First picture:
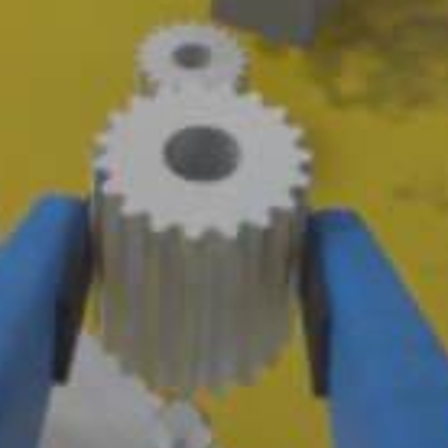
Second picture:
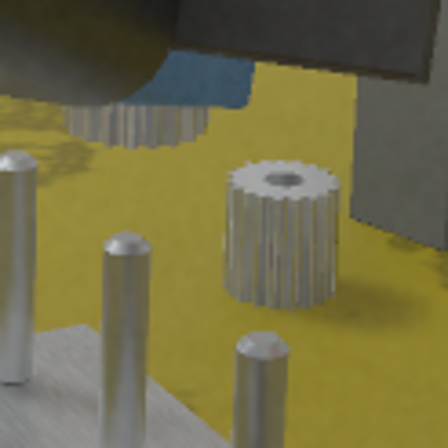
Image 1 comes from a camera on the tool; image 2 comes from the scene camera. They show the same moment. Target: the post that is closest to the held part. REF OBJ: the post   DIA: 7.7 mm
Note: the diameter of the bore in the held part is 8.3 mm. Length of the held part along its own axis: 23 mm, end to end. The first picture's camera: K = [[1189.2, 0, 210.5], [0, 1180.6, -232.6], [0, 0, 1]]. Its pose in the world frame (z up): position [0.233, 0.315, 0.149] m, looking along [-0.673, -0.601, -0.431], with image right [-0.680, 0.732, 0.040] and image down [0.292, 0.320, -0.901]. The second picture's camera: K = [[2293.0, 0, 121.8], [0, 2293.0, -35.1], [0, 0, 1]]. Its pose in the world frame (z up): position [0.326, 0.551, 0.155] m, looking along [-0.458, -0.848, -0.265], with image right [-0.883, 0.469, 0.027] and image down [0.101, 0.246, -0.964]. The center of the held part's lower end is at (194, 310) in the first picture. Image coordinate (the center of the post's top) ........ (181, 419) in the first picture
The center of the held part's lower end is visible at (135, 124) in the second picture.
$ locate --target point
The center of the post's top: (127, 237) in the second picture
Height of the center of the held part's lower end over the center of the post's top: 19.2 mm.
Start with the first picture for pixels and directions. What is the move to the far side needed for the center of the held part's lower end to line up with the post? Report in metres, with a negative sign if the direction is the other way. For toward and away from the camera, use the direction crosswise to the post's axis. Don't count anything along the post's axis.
0.0003

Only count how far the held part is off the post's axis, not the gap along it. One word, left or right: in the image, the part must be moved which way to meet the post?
left
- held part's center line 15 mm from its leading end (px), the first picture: (199, 212)
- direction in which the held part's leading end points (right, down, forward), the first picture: [-0.04, 0.90, 0.43]
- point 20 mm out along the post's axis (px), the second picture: (130, 118)
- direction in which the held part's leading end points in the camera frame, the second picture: [-0.03, 0.96, 0.27]
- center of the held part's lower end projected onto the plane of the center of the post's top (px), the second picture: (132, 238)
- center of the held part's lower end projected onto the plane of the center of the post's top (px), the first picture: (189, 422)
